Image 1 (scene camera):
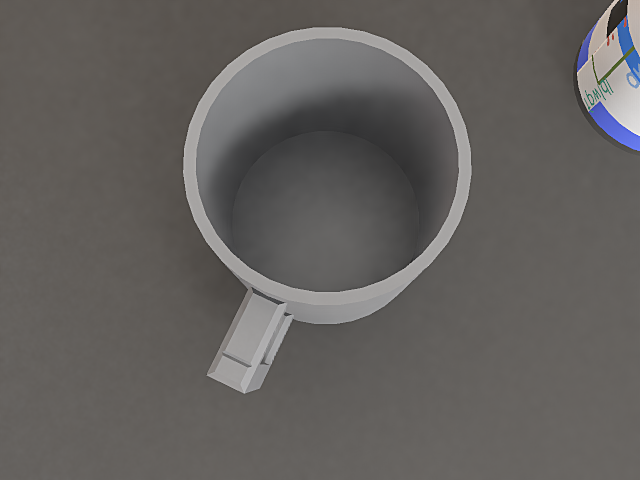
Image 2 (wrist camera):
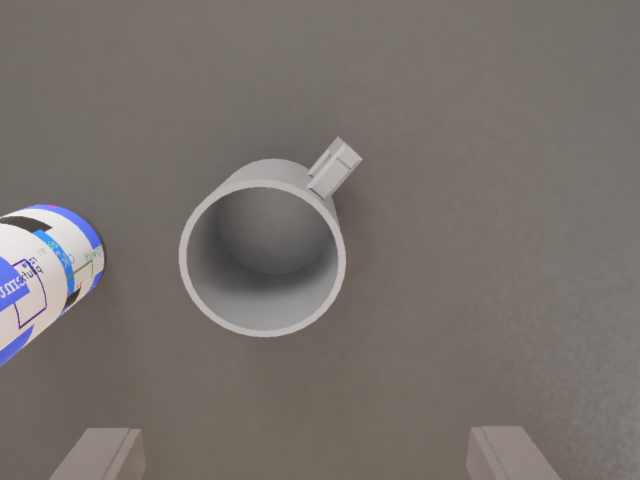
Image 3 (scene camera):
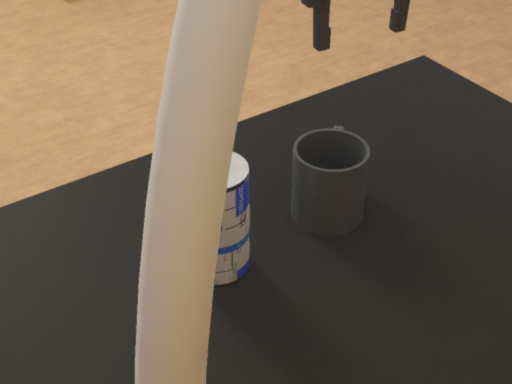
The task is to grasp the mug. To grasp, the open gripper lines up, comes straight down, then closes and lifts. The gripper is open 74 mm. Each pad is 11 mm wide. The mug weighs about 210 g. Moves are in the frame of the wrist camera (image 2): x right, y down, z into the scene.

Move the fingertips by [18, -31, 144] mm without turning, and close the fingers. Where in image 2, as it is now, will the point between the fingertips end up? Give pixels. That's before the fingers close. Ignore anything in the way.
[347, 269]

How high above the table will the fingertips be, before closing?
61 mm

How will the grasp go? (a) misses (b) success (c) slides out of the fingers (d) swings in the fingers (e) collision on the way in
b
